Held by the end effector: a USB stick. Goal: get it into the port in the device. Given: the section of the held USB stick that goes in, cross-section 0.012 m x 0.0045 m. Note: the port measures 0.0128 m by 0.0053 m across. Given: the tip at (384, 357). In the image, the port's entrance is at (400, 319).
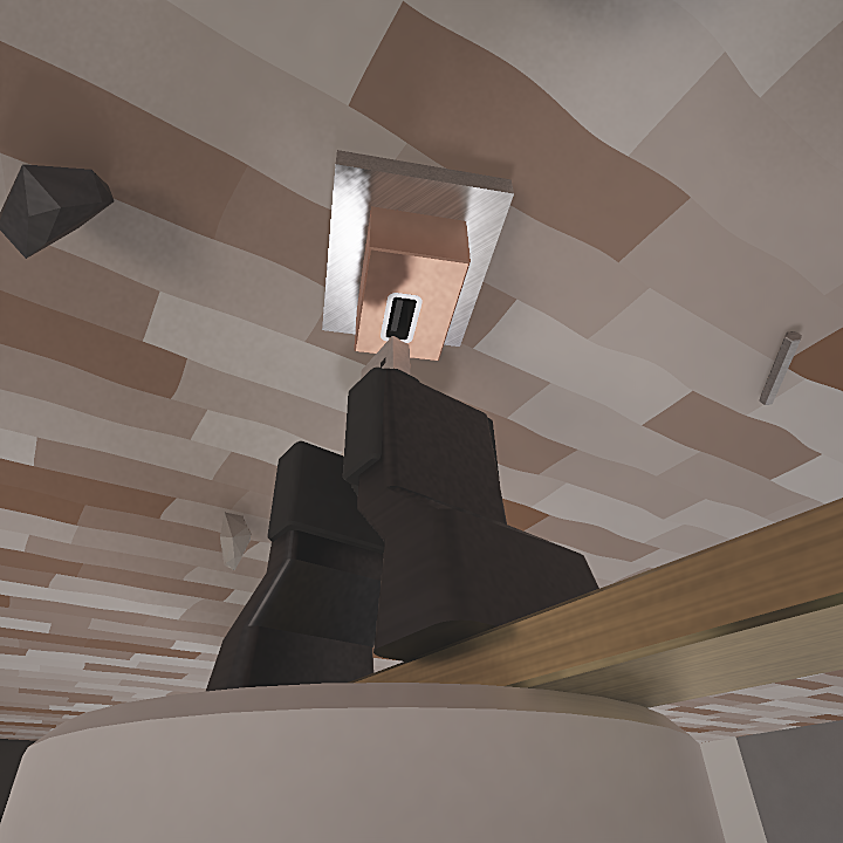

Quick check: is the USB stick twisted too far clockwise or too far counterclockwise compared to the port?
clockwise

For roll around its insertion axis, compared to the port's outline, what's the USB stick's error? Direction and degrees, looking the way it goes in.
Clockwise 26°

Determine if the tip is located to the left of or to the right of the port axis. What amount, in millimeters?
left, 3.4 mm

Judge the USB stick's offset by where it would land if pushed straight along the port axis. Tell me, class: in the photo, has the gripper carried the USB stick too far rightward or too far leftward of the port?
It has carried it too far leftward.

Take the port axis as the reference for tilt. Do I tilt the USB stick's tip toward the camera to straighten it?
Yes.

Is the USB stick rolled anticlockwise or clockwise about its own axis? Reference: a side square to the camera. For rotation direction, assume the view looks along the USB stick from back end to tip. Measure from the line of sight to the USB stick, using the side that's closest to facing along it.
clockwise
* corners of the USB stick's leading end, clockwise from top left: (392, 334), (410, 344), (377, 379), (360, 370)
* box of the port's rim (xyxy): [385, 296, 417, 340]
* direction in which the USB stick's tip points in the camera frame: [-0.04, -0.72, 0.69]
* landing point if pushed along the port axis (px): (385, 318)
